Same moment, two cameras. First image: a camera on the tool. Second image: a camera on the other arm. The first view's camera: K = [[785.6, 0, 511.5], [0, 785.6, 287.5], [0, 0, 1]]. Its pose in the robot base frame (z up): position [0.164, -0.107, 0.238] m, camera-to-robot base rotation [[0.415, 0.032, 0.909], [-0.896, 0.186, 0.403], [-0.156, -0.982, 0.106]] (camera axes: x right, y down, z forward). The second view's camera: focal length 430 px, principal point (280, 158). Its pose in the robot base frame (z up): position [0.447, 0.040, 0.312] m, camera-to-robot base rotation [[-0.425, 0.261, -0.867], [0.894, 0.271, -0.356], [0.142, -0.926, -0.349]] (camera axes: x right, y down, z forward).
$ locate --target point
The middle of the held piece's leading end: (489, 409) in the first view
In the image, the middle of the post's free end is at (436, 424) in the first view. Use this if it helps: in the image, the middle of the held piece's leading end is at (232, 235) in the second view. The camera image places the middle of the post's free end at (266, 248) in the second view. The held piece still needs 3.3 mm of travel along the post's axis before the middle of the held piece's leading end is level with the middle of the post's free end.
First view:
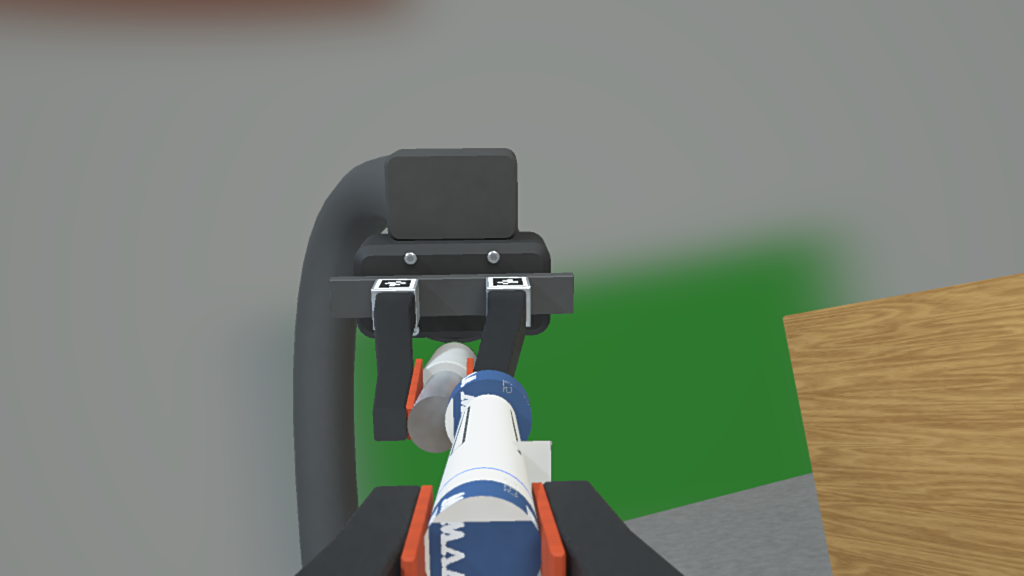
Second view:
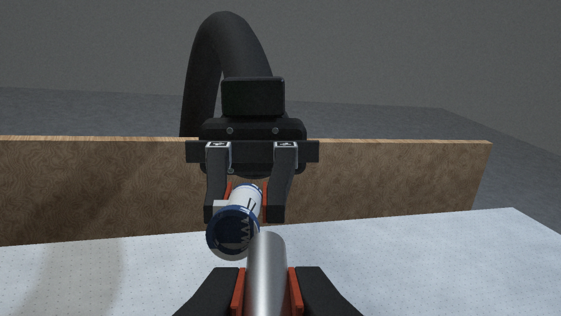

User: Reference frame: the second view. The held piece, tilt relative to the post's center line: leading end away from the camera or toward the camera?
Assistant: toward
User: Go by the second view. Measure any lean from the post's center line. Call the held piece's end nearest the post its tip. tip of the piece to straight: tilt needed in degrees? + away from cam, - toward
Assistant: +9°
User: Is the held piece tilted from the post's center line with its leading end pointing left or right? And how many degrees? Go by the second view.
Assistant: left, 3 degrees
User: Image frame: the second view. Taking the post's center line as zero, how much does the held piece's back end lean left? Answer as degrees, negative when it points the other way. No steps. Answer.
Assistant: -3
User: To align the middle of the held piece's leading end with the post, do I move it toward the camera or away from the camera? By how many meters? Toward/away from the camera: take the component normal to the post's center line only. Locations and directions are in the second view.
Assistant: away, 0.0024 m
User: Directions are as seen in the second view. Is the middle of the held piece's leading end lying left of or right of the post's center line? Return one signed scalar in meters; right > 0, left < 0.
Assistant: -0.0128
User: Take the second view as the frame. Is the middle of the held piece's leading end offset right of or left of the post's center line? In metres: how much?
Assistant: left, 0.0128 m
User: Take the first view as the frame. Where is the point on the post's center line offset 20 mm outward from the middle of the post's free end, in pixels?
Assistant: (430, 440)
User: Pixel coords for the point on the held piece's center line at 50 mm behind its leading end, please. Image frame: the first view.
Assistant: (484, 501)
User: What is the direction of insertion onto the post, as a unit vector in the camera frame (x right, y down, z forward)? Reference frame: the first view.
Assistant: [-0.04, 0.00, 1.00]
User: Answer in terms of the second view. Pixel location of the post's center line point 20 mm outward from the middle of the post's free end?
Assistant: (266, 225)
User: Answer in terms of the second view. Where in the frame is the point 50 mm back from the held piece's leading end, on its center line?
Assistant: (243, 206)
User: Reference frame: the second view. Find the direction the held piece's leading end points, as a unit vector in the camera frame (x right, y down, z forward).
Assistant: [0.00, 0.09, -1.00]
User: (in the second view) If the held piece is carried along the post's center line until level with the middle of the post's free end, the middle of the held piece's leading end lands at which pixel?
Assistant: (231, 239)
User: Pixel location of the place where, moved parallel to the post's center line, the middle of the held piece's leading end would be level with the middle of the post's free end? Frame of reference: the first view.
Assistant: (488, 407)
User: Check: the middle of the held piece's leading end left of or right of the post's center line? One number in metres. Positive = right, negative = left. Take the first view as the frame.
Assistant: 0.0124
